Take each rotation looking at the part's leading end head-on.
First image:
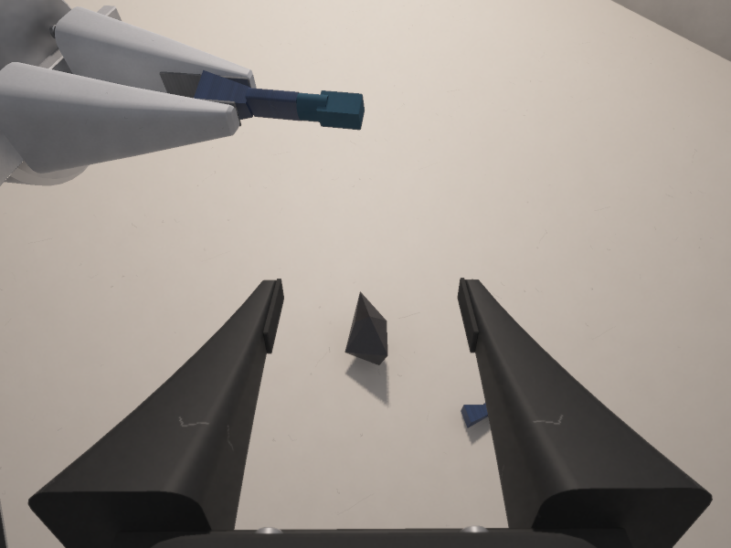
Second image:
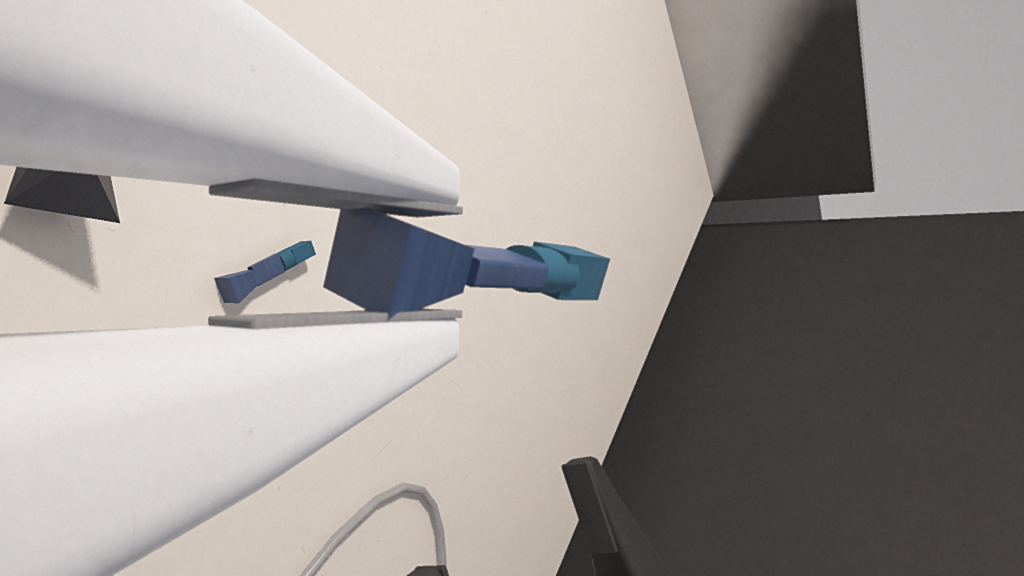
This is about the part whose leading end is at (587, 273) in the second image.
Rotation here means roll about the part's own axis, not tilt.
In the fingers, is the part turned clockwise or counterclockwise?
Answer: Counterclockwise
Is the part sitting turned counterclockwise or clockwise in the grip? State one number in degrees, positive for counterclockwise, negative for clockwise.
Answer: 17.7
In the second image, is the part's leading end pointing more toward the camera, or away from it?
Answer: Away
